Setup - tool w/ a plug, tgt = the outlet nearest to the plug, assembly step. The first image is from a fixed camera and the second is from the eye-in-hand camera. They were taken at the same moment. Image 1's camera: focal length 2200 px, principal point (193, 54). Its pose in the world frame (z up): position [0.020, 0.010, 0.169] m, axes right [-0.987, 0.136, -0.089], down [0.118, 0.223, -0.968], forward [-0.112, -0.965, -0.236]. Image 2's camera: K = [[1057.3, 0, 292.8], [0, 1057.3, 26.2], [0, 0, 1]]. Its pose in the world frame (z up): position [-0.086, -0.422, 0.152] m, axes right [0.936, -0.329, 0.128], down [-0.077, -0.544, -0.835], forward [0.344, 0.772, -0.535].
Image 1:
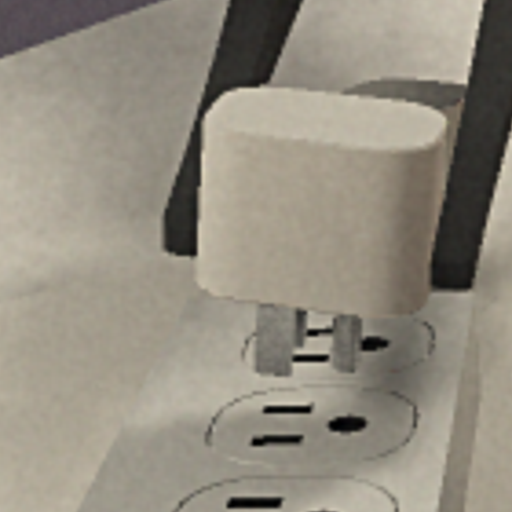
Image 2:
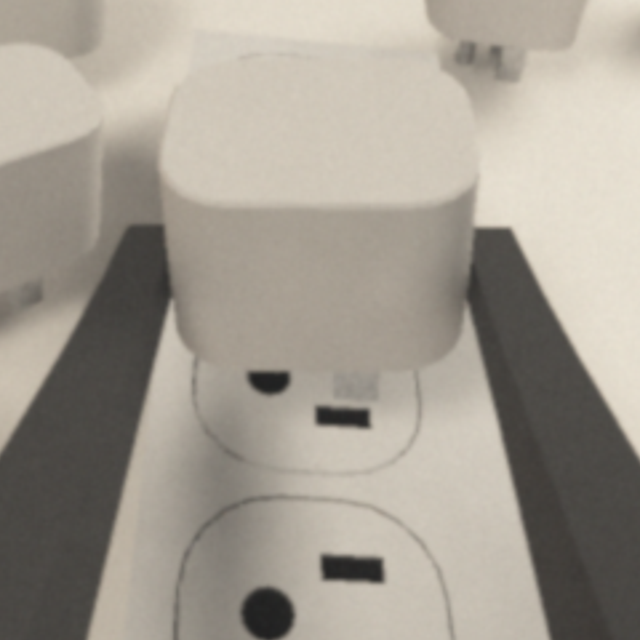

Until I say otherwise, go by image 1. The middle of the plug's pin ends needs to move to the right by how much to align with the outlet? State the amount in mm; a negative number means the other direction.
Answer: 0
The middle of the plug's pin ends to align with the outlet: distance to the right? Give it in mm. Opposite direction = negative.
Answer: 0
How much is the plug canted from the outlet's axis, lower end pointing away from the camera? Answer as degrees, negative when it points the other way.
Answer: 1
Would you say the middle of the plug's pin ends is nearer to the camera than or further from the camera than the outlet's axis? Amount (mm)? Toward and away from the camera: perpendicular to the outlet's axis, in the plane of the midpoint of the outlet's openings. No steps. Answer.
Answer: further, 4 mm
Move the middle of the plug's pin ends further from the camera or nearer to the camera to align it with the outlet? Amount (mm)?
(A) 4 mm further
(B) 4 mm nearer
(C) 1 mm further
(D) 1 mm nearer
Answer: B
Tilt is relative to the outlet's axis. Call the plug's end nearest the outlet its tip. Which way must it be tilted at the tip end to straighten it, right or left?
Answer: right
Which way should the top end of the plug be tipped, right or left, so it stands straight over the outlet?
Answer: It should be tipped left.
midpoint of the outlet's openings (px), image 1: (312, 424)
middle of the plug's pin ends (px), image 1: (309, 364)
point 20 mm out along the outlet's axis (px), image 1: (303, 311)
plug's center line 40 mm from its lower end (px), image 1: (325, 136)
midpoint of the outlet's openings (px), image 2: (307, 379)
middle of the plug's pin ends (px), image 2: (318, 360)
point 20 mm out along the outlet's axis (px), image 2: (326, 286)
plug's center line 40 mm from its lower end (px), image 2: (318, 145)
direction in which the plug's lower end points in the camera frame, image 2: [0.01, 0.84, 0.54]
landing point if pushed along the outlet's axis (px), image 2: (310, 401)
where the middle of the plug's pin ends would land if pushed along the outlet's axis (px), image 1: (313, 414)
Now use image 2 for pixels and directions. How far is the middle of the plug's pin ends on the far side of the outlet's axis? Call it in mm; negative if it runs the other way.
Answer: -4
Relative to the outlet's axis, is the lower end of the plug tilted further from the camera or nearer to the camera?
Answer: further
